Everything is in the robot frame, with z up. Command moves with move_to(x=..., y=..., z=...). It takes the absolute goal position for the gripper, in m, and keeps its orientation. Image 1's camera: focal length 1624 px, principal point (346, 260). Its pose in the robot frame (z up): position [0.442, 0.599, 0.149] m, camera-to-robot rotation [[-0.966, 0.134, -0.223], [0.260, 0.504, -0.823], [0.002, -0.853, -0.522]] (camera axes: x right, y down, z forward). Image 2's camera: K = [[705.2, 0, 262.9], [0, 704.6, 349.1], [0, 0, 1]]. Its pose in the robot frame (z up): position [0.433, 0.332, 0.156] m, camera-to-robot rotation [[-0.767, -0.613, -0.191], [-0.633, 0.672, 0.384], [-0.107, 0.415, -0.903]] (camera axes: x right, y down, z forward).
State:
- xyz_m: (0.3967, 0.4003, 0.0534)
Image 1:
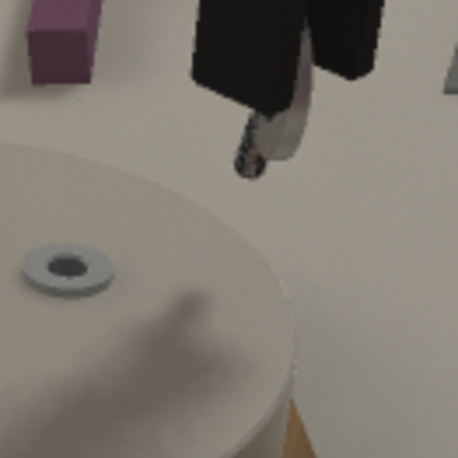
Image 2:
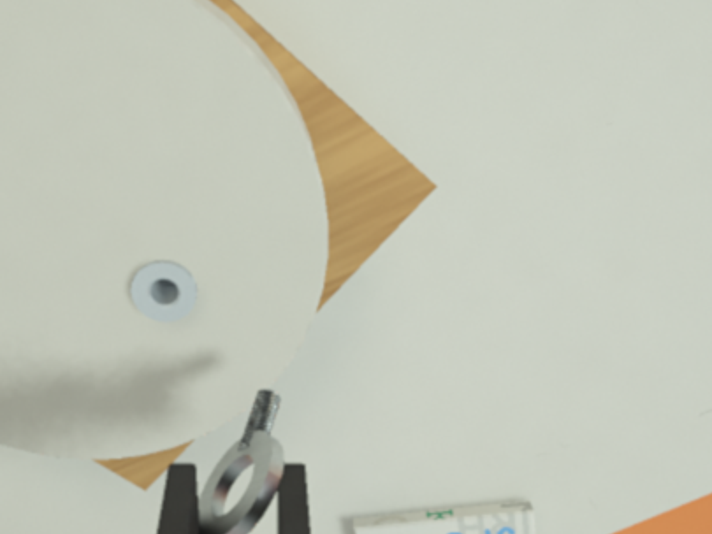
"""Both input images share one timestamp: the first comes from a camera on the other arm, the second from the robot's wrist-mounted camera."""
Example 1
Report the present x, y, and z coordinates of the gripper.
(0.3967, 0.4003, 0.0534)

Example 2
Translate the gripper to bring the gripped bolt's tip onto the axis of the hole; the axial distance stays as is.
move_to(x=0.4224, y=0.4023, z=0.0571)
